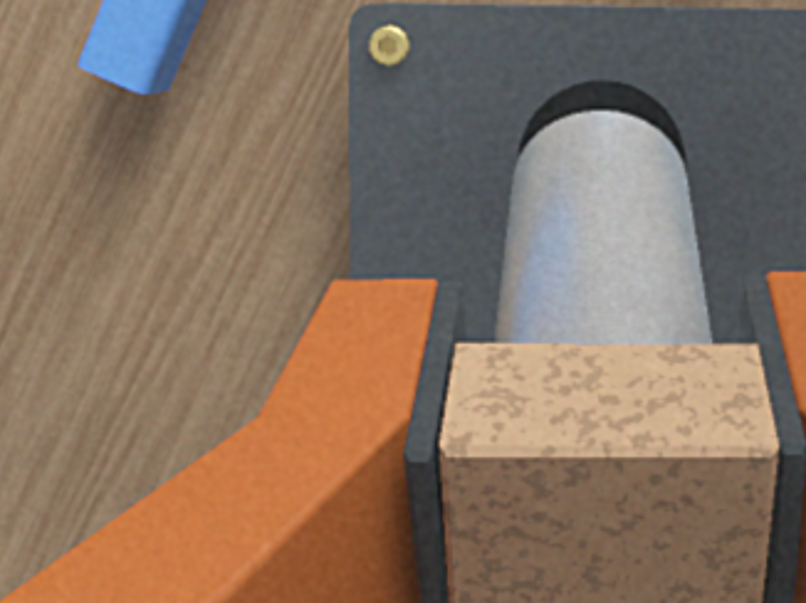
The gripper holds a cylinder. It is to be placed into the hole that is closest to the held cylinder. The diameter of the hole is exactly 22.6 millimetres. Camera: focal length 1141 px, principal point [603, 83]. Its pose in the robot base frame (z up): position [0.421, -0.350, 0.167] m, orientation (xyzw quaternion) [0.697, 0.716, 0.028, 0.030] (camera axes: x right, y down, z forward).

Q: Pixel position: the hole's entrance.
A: [601, 164]
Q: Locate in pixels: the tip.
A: [599, 184]
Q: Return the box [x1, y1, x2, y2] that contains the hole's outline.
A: [517, 80, 685, 246]
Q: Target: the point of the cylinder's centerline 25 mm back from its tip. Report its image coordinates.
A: [602, 324]
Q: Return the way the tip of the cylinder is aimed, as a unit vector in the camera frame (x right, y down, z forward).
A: [-0.01, -0.43, 0.90]
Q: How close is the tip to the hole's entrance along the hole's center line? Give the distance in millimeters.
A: Unclear when looking along the axis: probably 15 to 31 mm. A look from the side would help.
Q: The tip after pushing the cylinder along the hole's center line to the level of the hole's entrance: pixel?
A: [601, 151]
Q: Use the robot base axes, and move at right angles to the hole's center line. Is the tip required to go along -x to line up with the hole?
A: no
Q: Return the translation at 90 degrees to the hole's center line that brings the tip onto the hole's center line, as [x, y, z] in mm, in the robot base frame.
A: [1.8, 0.1, 0.0]
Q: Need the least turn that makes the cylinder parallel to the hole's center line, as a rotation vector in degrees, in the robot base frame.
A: [1, -21, 0]
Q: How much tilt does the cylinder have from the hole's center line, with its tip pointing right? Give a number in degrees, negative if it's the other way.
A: -1
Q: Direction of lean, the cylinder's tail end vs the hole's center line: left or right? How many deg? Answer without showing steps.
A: 1° right
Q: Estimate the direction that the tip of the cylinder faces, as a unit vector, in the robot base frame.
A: [-0.35, -0.03, -0.94]
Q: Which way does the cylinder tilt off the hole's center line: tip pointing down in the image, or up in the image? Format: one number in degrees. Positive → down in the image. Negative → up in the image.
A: -21
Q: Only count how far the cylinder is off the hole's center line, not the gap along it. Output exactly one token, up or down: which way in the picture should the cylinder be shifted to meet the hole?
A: down
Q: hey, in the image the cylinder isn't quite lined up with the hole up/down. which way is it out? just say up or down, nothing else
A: up
